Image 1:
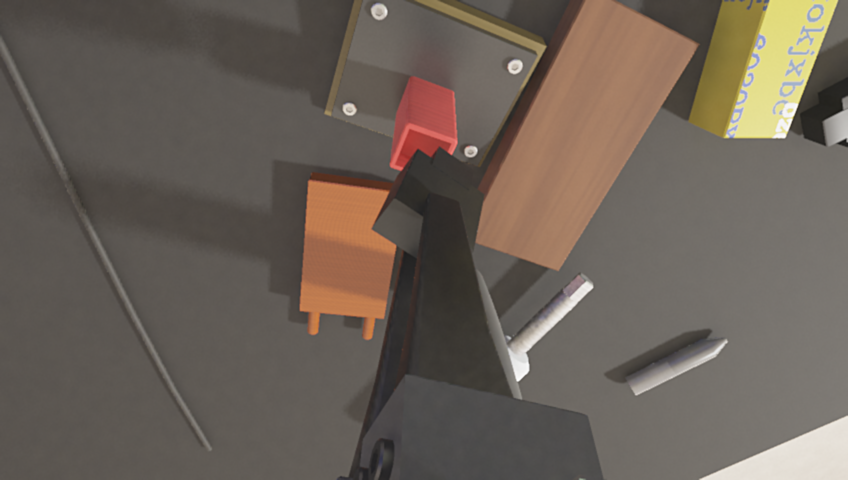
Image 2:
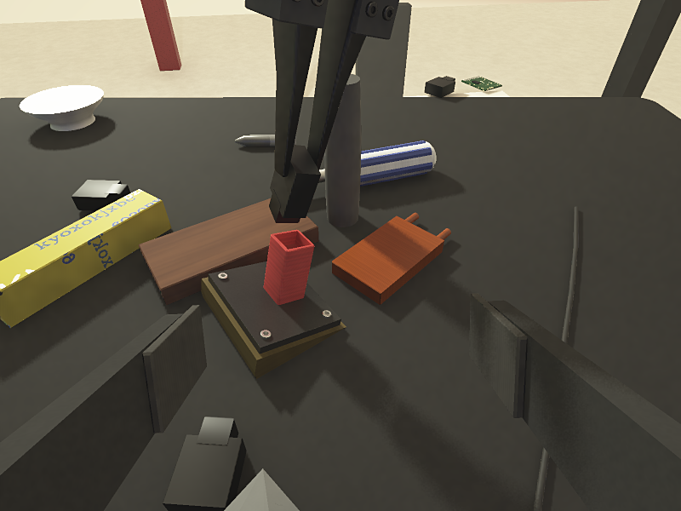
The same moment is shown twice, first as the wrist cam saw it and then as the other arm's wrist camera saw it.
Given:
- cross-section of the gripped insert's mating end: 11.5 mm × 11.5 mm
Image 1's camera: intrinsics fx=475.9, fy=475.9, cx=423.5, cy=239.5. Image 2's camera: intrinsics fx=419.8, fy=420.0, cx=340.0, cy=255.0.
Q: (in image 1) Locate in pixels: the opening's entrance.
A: (422, 154)
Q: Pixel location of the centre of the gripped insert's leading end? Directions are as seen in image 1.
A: (445, 171)
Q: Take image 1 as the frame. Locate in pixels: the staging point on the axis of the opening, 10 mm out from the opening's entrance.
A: (422, 173)
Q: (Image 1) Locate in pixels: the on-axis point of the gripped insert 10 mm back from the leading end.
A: (438, 190)
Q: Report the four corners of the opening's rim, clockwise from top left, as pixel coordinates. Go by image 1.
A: (409, 128), (452, 143), (435, 178), (394, 165)
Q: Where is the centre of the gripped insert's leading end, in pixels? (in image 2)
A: (283, 215)
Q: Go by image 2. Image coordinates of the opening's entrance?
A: (292, 239)
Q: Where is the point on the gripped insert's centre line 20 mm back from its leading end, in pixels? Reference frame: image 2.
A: (294, 180)
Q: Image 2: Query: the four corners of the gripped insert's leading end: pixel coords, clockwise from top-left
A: (269, 207), (291, 207), (298, 222), (275, 223)
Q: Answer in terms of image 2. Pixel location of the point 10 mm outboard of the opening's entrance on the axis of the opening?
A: (295, 221)
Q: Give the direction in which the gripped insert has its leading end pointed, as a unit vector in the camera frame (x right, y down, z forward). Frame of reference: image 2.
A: [-0.32, 0.70, 0.63]
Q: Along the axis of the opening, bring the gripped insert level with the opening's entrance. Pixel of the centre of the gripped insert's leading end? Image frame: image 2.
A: (280, 235)
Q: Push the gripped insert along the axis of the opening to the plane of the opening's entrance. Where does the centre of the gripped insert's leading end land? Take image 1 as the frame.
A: (444, 150)
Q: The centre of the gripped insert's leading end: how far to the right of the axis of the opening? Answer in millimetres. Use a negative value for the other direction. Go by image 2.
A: -6.1
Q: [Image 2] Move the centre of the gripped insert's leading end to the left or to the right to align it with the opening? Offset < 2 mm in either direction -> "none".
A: right
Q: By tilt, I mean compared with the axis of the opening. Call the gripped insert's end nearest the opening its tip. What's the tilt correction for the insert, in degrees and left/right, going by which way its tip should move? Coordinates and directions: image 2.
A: 6.8° right
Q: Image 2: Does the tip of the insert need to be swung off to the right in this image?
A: Yes.
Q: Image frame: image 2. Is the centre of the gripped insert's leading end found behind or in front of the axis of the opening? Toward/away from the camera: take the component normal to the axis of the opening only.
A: behind
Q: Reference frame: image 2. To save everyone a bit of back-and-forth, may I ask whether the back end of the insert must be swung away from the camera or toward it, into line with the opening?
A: Away
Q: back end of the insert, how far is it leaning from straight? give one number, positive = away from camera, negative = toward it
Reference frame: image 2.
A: -9.1°
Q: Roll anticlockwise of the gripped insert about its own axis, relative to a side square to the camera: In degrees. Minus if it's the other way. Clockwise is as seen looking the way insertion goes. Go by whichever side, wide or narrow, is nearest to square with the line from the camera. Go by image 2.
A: 27.4
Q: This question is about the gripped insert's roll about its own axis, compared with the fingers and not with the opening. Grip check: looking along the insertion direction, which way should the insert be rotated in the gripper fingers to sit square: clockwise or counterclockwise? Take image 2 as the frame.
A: Counterclockwise
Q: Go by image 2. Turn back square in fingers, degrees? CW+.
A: -11.6°
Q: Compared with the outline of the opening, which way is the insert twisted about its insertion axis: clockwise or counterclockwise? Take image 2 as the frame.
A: It's twisted clockwise.
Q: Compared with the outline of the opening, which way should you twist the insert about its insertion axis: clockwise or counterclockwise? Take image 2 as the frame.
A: Twist it counterclockwise.
